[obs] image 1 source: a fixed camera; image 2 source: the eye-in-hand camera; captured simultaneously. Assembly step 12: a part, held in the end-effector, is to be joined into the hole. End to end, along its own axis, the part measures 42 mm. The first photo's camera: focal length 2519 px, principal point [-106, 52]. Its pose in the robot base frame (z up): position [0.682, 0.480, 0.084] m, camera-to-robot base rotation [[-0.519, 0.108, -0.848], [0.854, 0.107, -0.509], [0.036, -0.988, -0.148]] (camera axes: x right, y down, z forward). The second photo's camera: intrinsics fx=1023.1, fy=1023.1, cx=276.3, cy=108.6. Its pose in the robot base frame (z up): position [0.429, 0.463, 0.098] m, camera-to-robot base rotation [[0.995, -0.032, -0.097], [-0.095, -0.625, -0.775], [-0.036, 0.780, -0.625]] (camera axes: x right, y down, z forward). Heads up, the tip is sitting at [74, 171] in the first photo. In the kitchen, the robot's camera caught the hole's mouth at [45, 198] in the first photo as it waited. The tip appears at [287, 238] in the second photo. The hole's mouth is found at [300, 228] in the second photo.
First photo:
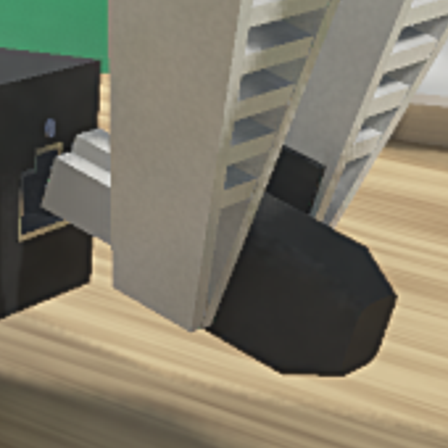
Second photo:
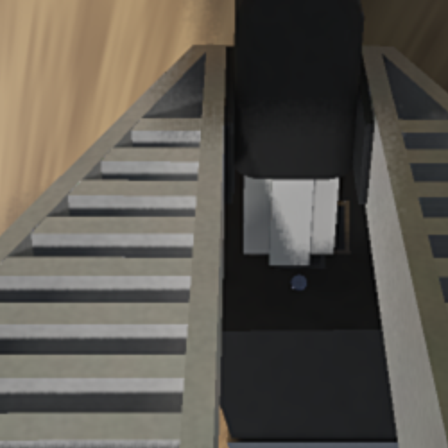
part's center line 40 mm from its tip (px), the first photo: [356, 328]
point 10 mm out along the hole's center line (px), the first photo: [121, 209]
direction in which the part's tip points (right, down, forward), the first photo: [-0.74, -0.41, 0.53]
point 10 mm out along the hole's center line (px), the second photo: [294, 186]
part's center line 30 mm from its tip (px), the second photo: [296, 41]
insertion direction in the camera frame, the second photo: [0.10, 0.62, 0.77]
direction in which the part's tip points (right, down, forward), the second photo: [-0.03, 0.83, 0.56]
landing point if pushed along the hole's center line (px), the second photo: [289, 249]
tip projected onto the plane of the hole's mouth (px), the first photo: [52, 168]
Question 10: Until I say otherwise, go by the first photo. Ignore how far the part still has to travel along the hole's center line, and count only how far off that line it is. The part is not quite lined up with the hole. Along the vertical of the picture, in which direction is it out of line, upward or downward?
Upward
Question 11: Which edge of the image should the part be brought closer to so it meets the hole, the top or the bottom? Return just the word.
bottom
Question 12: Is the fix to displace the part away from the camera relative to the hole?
No
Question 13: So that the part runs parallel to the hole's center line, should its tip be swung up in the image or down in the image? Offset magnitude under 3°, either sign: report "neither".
down
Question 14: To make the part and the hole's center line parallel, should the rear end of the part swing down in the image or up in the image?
up
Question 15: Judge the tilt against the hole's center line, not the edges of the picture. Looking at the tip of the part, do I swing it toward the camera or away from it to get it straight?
Toward
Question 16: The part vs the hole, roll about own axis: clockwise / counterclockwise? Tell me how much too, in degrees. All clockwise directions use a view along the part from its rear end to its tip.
counterclockwise, 4°
